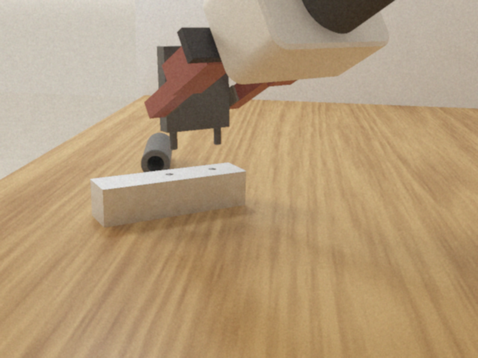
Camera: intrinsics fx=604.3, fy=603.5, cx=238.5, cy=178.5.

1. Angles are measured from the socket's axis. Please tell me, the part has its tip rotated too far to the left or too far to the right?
Too far to the right.

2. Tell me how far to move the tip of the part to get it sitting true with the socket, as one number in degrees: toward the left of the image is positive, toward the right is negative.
2°

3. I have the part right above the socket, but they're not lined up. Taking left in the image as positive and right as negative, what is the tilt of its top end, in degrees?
2°

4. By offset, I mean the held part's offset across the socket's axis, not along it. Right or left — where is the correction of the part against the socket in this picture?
Left

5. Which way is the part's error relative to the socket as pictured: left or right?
Right

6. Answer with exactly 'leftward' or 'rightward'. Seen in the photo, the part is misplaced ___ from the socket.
rightward

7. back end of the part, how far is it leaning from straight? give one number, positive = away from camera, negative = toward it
+3°

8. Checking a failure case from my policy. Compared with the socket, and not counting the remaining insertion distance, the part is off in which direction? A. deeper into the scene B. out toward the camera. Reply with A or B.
B
